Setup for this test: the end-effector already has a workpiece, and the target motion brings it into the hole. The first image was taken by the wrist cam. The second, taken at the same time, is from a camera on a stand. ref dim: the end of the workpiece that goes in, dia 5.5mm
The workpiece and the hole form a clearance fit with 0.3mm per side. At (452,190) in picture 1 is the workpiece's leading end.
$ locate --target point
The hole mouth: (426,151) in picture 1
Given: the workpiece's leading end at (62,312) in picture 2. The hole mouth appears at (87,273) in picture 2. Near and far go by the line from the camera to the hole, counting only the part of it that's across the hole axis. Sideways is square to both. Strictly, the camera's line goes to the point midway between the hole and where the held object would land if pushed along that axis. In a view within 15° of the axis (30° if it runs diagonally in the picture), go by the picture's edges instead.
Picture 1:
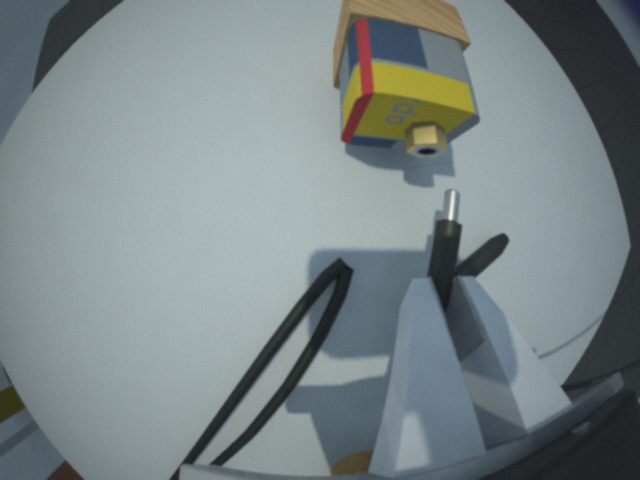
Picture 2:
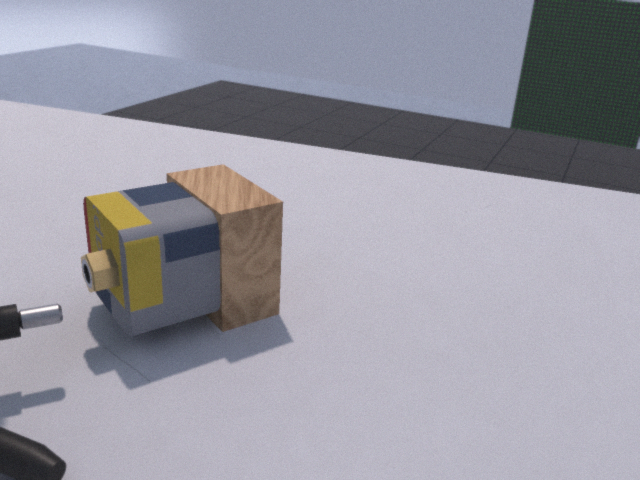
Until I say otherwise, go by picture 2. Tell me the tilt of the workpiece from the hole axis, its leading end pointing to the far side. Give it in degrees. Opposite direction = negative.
-9
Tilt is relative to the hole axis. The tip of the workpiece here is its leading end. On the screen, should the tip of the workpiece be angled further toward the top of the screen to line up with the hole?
Yes
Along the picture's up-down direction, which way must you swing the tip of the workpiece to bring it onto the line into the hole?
Upward
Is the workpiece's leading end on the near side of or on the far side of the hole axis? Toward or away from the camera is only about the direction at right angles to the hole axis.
Near side
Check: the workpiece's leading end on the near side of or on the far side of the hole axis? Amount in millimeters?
Near side, 7.8 mm
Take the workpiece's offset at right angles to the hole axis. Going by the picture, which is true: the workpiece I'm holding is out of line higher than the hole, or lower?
lower
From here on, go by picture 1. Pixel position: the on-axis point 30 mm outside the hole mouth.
(430,249)
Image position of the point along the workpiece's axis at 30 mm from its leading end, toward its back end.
(439,281)
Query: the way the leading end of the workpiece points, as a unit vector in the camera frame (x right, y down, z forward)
[0.18, -0.98, 0.01]
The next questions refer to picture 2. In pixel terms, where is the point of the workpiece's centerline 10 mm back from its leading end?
(22,319)
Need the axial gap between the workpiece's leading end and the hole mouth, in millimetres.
10.8 mm
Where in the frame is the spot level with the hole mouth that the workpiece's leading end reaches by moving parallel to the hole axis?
(100,302)
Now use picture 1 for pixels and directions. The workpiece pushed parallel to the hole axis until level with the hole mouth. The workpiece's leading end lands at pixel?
(450,160)
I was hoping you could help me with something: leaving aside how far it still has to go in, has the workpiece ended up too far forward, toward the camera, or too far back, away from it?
back
